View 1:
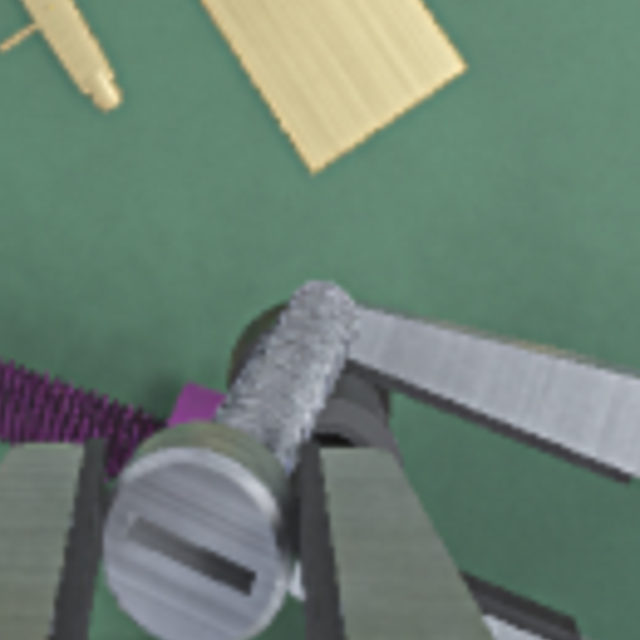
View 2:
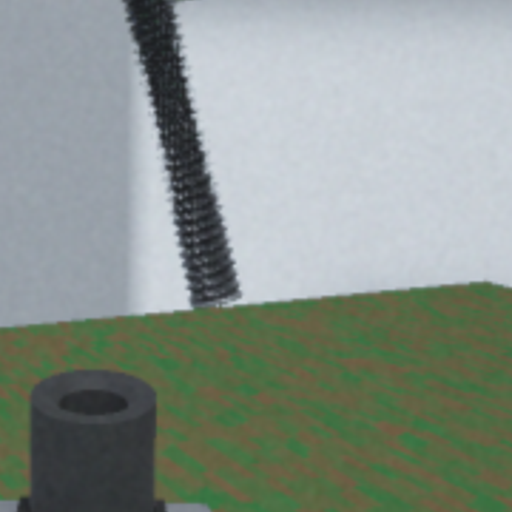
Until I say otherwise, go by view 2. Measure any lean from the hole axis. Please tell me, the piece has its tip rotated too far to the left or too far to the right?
Too far to the right.
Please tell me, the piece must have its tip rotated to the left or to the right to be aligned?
To the left.
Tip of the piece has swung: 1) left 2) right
2
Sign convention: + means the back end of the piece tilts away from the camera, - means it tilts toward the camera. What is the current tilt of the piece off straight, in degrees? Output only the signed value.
+10
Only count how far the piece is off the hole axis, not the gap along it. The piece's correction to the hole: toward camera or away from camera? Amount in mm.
Toward camera, 6 mm.
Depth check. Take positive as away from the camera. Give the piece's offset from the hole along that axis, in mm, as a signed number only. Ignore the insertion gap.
+6
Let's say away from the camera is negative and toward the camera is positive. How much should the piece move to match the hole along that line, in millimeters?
+6 mm
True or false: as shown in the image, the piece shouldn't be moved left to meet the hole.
False
